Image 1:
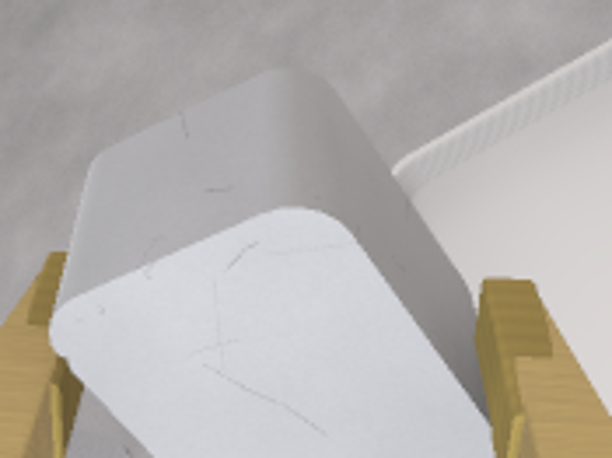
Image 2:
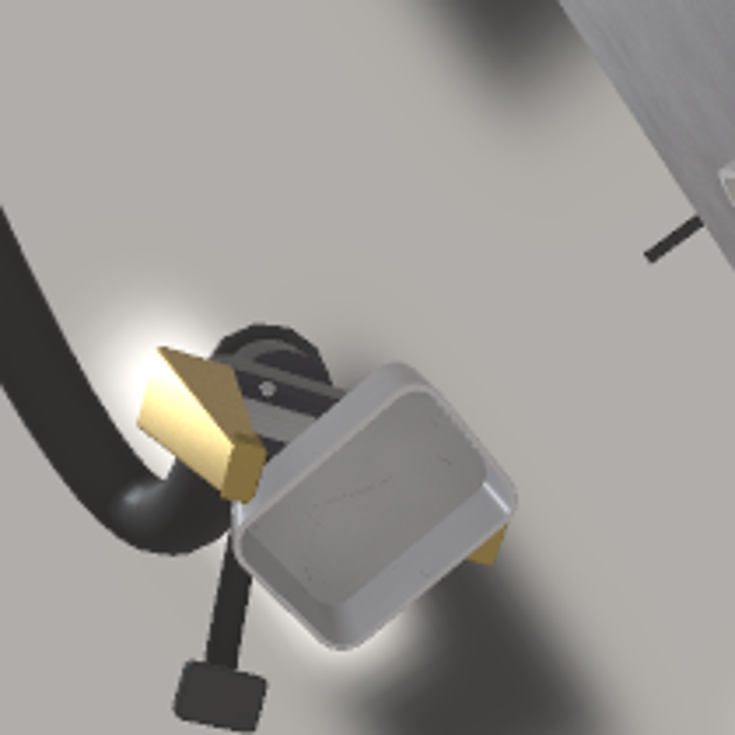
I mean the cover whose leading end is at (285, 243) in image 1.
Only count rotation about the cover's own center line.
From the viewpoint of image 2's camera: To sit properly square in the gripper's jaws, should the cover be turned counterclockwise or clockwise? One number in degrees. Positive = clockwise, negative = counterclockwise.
-32

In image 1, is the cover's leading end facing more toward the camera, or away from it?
away
